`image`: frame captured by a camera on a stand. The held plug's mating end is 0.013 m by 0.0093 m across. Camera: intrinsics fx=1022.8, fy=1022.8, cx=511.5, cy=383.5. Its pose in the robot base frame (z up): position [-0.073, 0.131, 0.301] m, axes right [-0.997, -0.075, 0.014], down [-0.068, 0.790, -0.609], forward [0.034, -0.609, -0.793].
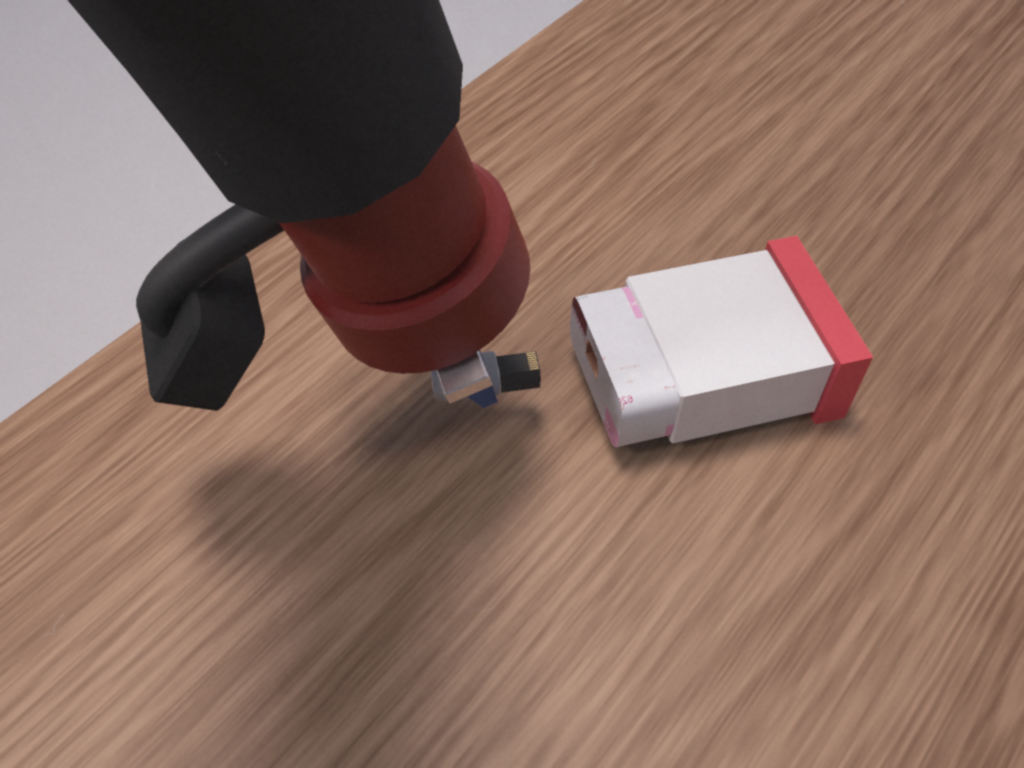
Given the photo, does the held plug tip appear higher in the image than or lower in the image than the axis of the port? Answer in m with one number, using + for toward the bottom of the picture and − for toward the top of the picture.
-0.0007
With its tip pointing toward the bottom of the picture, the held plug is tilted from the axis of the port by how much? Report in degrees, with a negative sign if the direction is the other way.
4
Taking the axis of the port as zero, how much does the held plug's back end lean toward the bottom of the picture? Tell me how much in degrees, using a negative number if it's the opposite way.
-4
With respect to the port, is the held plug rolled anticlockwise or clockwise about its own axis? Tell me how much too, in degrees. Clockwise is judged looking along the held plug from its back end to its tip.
0°
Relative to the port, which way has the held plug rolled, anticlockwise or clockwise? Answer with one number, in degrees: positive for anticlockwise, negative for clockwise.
0
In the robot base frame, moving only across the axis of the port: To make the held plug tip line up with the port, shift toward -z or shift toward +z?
-z
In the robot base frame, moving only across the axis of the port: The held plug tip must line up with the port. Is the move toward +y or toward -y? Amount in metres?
-y, 0.0011 m
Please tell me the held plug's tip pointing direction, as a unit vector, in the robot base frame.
[-0.97, -0.24, 0.01]
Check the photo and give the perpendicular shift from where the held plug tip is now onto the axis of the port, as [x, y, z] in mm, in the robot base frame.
[0.4, -1.1, -2.8]
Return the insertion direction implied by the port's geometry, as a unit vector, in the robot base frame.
[-0.94, -0.34, 0.00]
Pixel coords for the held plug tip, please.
x=537, y=367
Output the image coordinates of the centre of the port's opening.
x=592, y=358
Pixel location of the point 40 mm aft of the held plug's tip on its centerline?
x=436, y=380
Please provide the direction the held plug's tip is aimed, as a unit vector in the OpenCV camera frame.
[0.99, -0.13, 0.10]
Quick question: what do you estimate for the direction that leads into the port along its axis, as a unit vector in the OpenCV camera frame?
[0.96, -0.20, 0.17]
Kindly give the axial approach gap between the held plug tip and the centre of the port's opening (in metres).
0.0231 m
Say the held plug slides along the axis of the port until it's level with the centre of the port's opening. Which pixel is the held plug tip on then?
x=593, y=355
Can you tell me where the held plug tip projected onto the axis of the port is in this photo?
x=536, y=369
